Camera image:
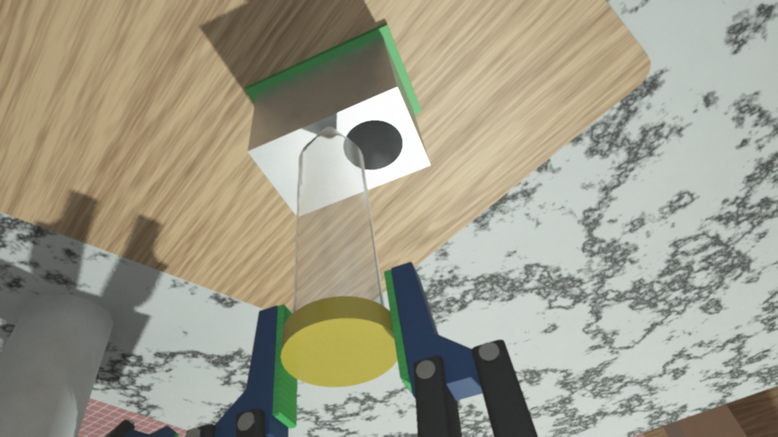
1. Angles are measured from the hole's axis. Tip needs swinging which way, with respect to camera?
Toward the camera.
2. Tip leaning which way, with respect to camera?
Away from the camera.
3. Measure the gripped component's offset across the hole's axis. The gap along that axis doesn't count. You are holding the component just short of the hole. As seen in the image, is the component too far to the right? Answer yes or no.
No
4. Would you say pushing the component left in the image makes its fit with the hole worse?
Yes
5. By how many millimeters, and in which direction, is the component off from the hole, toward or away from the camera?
10 mm toward the camera
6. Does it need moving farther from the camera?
Yes.
